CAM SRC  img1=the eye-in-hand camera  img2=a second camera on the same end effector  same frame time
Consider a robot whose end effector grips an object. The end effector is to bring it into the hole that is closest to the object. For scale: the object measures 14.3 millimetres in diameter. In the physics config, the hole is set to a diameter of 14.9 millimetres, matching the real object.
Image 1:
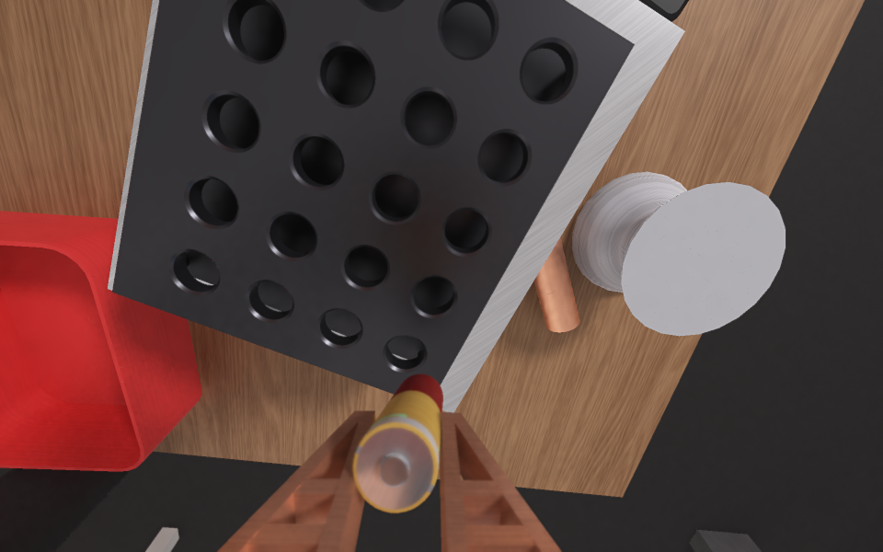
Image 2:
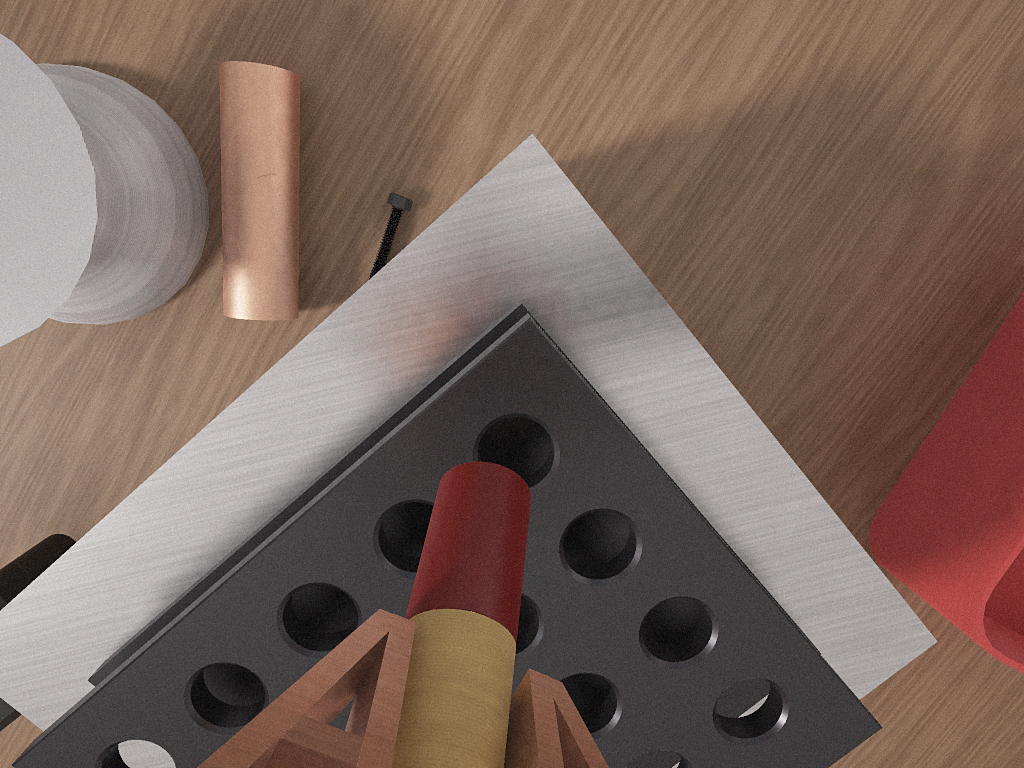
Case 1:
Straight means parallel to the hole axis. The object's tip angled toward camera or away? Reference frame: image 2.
toward

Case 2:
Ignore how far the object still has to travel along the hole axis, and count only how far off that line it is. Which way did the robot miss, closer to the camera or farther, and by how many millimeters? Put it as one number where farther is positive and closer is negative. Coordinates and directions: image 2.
-2.8 mm

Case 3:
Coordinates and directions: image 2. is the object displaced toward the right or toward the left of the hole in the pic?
toward the left

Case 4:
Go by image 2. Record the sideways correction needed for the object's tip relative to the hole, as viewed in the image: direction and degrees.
Left, 10°
